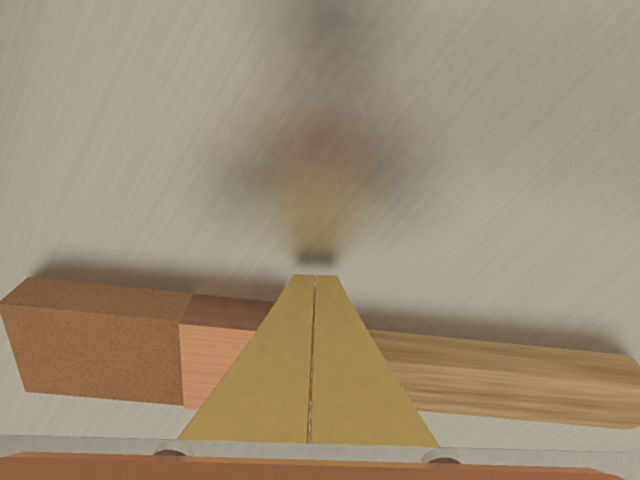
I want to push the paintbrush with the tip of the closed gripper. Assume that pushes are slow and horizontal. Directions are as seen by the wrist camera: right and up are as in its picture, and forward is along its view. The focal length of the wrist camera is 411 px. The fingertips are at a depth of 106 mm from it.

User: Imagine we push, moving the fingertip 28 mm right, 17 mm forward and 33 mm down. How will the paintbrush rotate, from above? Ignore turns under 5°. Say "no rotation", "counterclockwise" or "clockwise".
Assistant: clockwise
